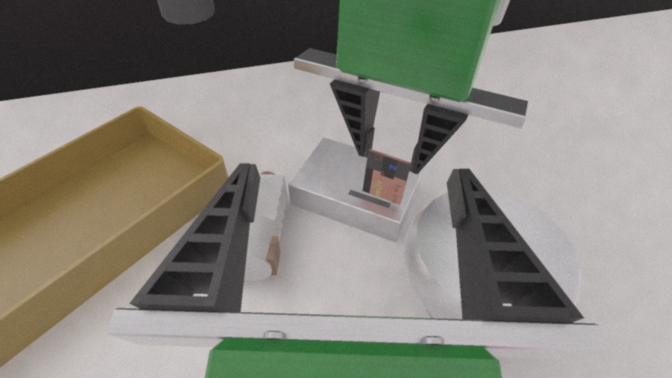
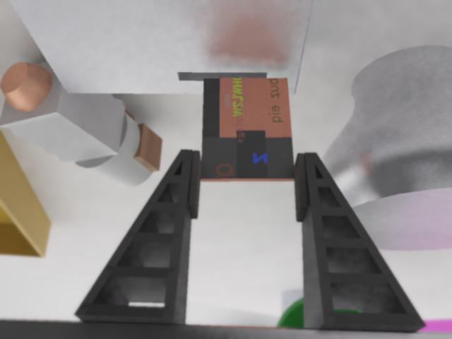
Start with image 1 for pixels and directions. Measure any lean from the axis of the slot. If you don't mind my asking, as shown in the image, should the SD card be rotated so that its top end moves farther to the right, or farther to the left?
Its top end should move 2° farther to the left.
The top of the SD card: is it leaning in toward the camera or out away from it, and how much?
Out away from the camera, 2 degrees
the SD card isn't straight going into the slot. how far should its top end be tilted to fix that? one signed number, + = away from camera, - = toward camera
-2°
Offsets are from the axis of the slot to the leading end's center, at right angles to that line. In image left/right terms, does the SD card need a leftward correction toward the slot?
Yes
